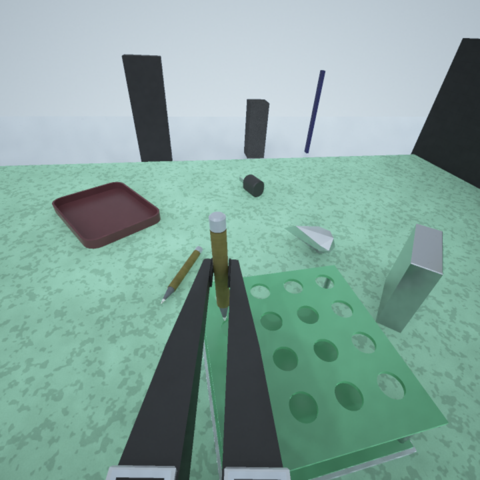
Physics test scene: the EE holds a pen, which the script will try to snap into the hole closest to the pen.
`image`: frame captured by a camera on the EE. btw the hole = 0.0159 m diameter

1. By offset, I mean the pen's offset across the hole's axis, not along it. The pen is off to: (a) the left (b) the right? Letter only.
a
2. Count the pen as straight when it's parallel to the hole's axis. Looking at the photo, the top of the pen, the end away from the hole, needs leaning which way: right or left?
right
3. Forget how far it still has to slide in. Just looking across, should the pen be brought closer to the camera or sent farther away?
closer
